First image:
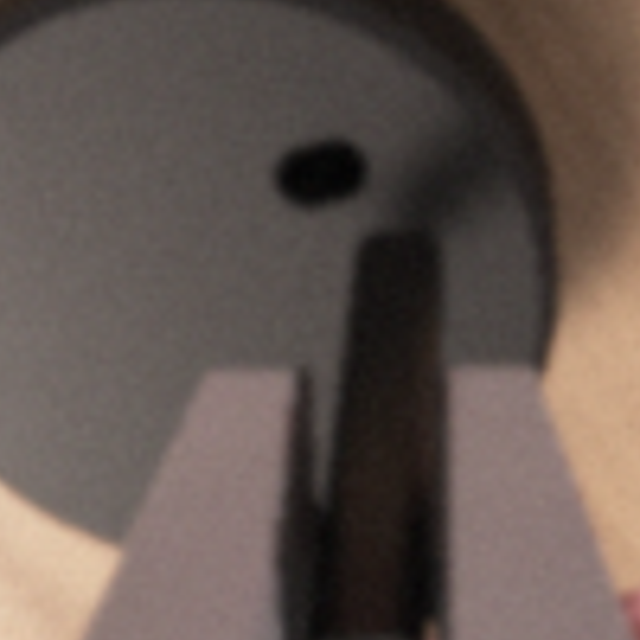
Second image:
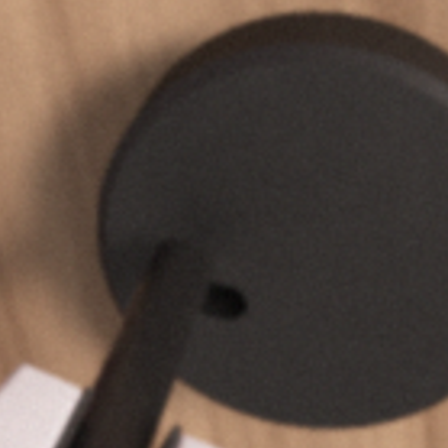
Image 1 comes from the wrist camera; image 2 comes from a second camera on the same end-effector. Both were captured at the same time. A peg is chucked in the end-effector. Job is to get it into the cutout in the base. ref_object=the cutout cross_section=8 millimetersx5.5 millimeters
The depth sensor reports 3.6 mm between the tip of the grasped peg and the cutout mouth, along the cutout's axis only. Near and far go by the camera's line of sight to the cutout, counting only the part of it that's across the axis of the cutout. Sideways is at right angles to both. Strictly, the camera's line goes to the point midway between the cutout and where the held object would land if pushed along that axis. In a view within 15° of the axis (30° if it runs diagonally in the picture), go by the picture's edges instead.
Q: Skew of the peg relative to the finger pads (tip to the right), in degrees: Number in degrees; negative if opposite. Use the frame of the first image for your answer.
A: 2
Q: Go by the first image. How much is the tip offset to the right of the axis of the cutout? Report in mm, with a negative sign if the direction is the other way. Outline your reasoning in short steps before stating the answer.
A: Tip at (399, 258), cutout at (322, 174)
Gap along the axis ≈ 3.6 mm
Pushed straight in, it lands at (401, 238)
Its miss has a component of 86.9 px to the right
Scale that way ≈ 12.08 px/mm
Offset = 86.9 / 12.08 = 7.2 mm
So: 7.2
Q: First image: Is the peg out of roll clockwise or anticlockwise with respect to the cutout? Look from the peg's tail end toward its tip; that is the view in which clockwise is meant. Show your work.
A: Across its tip, its midline runs from (354, 258) to (445, 259)
Matched to the cutout, that would run from (356, 271) to (443, 246)
So it's rolled about 18° clockwise
So: Clockwise
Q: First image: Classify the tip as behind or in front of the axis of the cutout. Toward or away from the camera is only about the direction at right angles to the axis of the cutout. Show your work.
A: The first image: tip at (399, 258), cutout at (322, 174)
The second image: tip at (184, 261), cutout at (216, 301)
Let g be the gap along the axis, d the offset away from the first image's camera, and s the offset to the right in the first image
s ≈ 7.2 mm
In the first image it looks 5.6 mm out along the axis: 0.43 g + 0.9 d - 0.05 s = 5.6
In the second image it looks -3.7 mm out along the axis: 0.56 g - 0.79 d - 0.26 s = -3.7
Solving: g = 3.6 mm, d = 4.9 mm
So: Behind
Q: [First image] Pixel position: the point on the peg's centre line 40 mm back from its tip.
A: (376, 539)
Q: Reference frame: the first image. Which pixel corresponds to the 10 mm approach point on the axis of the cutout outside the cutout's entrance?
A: (312, 229)
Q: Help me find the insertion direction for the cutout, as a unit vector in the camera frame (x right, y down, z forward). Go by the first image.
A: [-0.01, -0.57, 0.82]
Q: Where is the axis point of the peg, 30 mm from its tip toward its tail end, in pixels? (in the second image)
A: (124, 410)
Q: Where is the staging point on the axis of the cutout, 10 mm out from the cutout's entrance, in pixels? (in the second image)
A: (202, 344)
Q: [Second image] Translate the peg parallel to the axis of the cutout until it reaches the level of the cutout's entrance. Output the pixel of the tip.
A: (190, 247)
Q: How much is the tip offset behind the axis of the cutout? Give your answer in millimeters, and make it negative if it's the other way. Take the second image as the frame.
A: -6.7
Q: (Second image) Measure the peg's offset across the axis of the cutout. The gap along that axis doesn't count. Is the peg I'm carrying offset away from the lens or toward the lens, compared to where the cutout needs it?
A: It's offset toward the lens.
